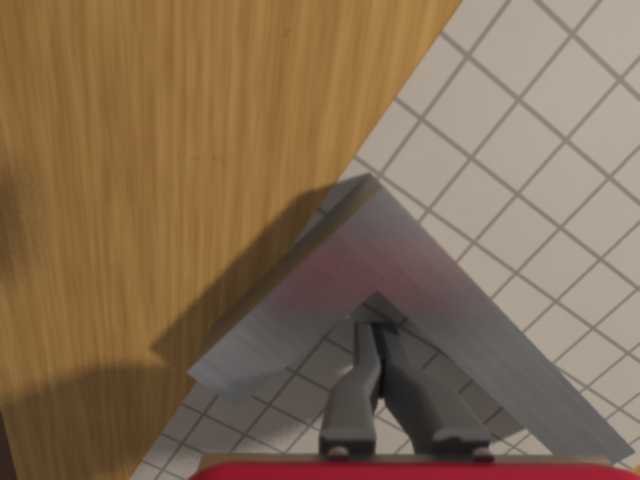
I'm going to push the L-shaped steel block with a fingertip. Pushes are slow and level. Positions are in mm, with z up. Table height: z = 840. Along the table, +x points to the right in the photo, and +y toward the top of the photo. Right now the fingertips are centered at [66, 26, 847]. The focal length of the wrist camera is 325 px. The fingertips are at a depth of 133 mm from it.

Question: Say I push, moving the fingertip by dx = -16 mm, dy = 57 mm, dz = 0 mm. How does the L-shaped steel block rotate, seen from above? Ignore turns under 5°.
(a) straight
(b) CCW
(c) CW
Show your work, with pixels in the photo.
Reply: The push goes from [372, 342] to [336, 207].
In the photo, it goes mostly up.
The center of mass is at [419, 327]. Projected to the push's height, it's at [414, 317].
The push's line passes left of the center of mass.
Pushing up, left of the center of mass, turns it clockwise.
Answer: c

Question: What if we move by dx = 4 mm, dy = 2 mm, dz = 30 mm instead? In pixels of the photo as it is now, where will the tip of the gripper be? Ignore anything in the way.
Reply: [398, 397]
